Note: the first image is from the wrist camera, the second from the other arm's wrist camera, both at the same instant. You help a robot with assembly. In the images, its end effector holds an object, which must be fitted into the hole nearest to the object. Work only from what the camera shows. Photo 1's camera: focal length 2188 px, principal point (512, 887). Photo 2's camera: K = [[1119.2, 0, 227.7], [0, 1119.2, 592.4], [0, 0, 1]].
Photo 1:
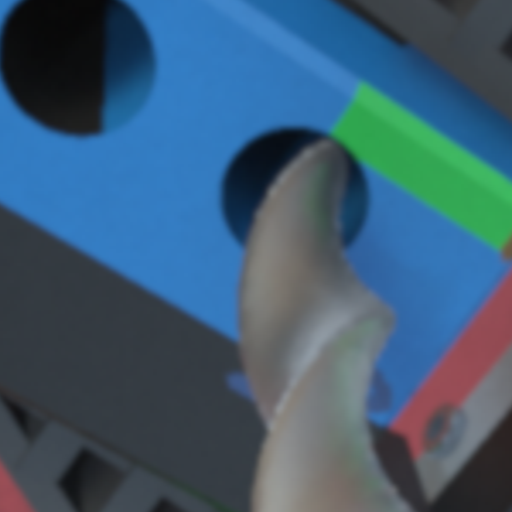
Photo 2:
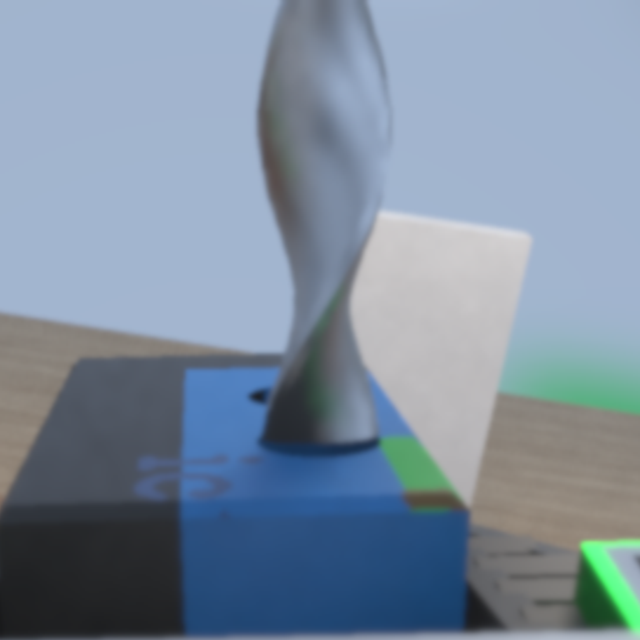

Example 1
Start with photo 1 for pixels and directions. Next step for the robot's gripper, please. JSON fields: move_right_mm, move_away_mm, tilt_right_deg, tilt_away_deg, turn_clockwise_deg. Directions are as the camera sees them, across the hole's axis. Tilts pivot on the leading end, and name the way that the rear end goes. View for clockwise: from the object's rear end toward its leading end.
{"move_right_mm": -0.4, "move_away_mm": -0.3, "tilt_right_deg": 0, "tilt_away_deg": 0, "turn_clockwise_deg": 0}
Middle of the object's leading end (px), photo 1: (303, 205)
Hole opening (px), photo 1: (295, 198)
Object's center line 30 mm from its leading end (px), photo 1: (333, 459)
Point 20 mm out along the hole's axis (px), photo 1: (313, 357)
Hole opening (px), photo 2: (318, 440)
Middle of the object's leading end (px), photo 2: (320, 436)
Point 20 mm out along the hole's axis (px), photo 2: (322, 156)
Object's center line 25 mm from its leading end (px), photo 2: (324, 67)
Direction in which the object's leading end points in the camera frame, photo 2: [0.02, 0.92, 0.38]
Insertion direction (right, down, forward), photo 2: [0.02, 0.92, 0.38]
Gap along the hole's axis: 0.5 mm
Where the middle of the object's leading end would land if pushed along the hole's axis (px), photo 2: (320, 442)
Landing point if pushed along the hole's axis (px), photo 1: (302, 202)

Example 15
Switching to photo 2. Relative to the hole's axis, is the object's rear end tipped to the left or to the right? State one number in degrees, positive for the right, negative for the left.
0

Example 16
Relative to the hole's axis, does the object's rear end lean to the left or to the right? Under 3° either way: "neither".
neither
